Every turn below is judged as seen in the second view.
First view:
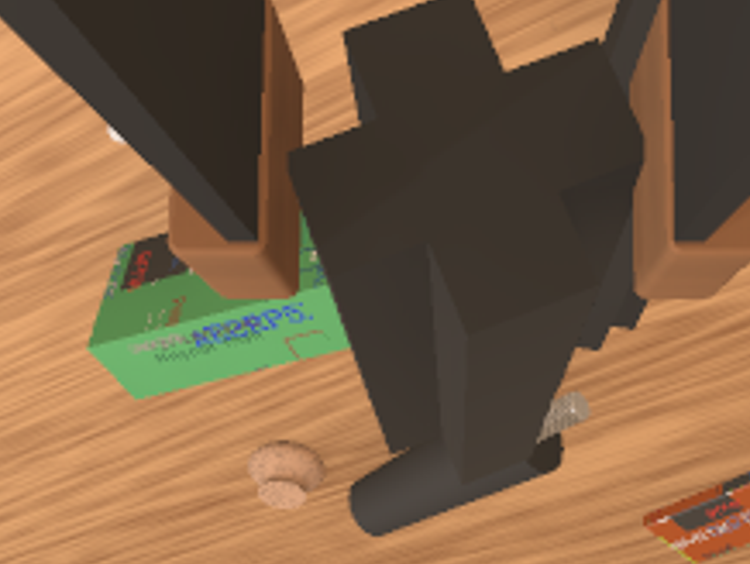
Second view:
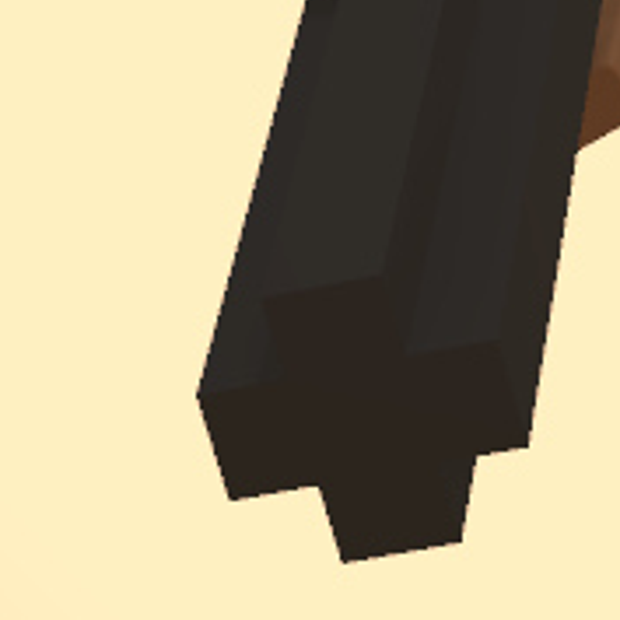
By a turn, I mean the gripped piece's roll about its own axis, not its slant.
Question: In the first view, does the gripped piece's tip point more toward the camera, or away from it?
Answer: away

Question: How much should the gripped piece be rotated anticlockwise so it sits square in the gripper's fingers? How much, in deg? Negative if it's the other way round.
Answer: +21.8
